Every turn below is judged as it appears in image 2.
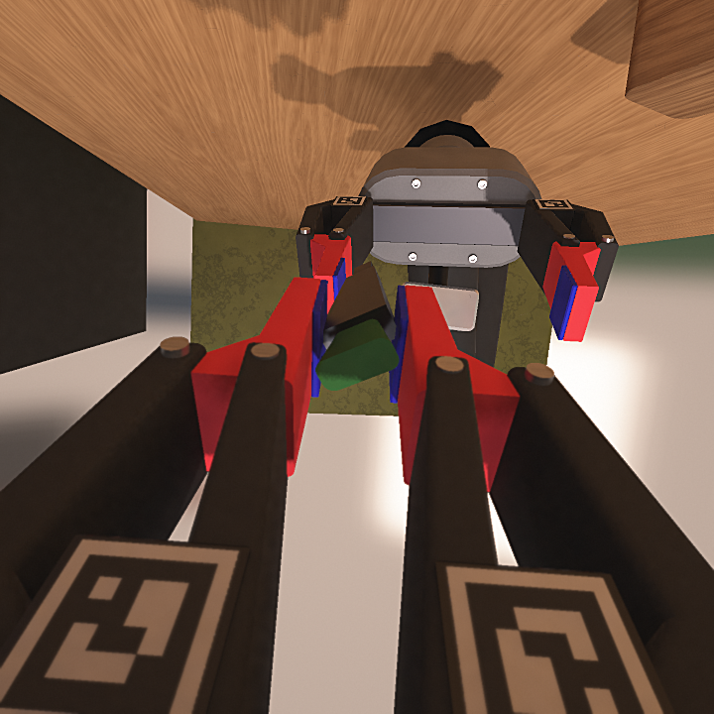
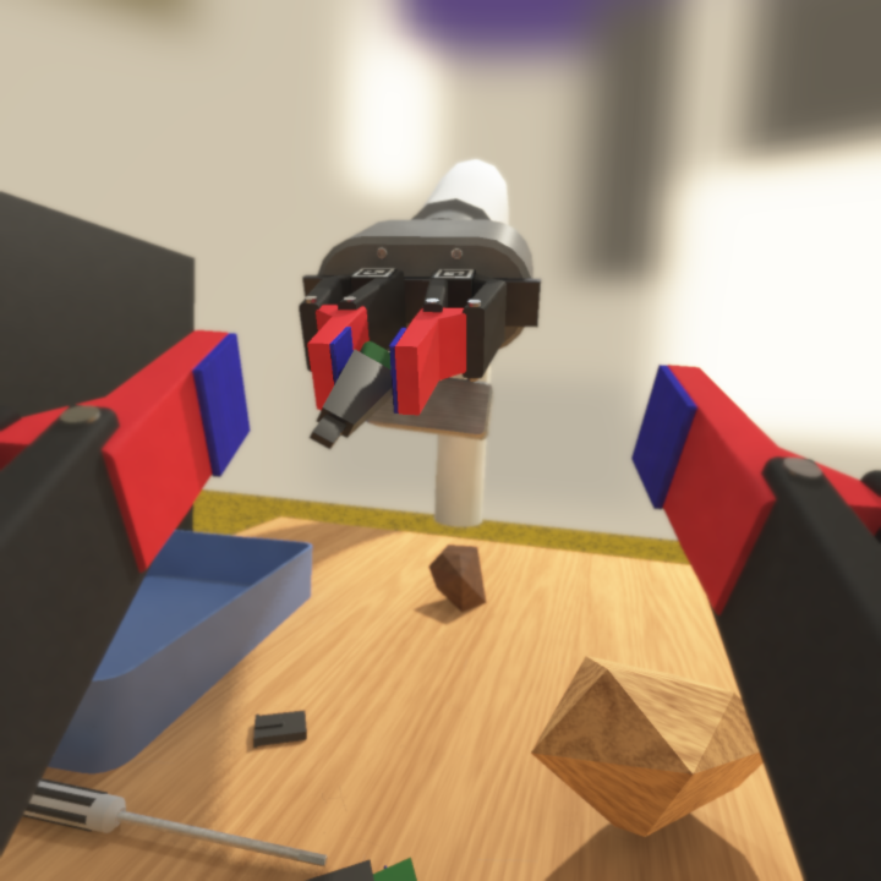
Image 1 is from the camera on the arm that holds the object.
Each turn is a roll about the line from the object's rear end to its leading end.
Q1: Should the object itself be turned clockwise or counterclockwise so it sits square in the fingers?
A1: Counterclockwise
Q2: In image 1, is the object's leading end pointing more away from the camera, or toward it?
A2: Away
